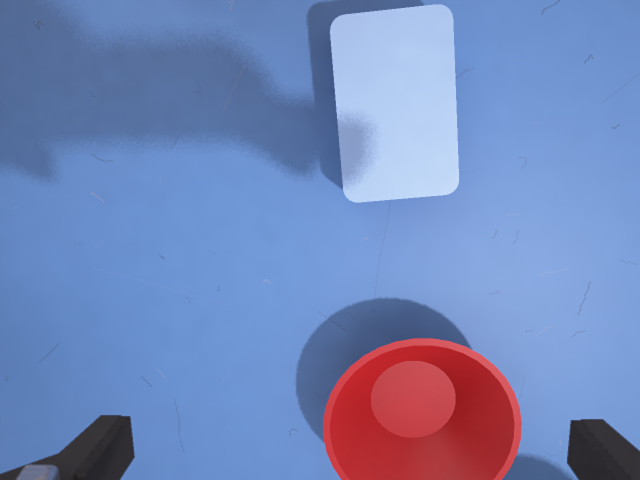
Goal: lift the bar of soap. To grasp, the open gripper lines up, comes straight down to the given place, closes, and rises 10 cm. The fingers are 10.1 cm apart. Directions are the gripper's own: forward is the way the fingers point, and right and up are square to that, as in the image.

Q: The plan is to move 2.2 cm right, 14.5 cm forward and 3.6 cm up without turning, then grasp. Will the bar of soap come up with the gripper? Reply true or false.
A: false
